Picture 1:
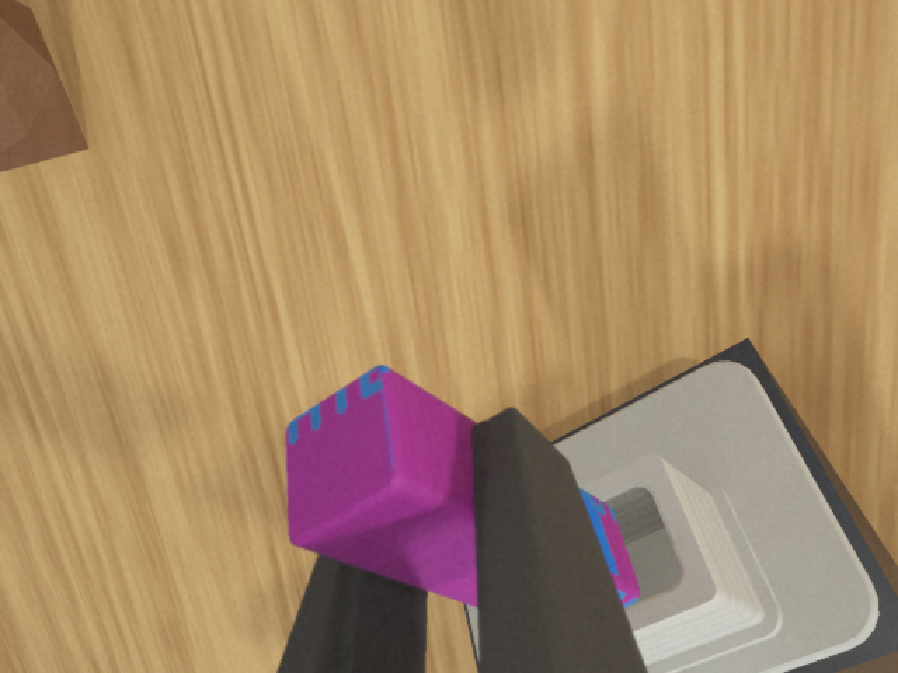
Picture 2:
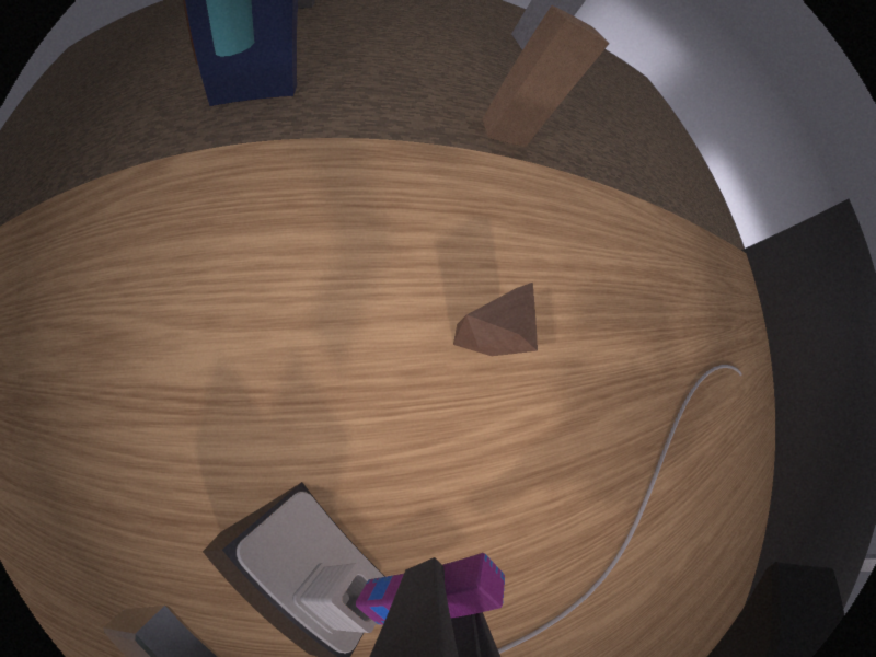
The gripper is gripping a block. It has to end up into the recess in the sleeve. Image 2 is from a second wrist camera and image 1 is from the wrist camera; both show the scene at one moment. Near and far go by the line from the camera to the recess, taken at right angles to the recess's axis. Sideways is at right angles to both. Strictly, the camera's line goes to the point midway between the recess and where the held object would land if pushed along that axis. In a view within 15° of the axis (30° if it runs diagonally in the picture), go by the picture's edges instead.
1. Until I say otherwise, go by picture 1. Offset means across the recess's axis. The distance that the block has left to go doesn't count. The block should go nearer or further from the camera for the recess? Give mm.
Further, 1.4 mm.
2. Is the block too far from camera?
No
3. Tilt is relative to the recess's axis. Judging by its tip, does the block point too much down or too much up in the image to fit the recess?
down
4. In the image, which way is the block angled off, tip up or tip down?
Tip down
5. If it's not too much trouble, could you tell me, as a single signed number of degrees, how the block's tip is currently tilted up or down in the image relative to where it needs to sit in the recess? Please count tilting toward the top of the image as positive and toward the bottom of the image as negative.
-2°
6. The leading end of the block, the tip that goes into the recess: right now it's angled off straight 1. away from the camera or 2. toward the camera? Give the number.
2
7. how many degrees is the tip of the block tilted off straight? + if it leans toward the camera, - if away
+2°
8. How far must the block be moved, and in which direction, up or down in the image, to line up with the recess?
4.5 mm up
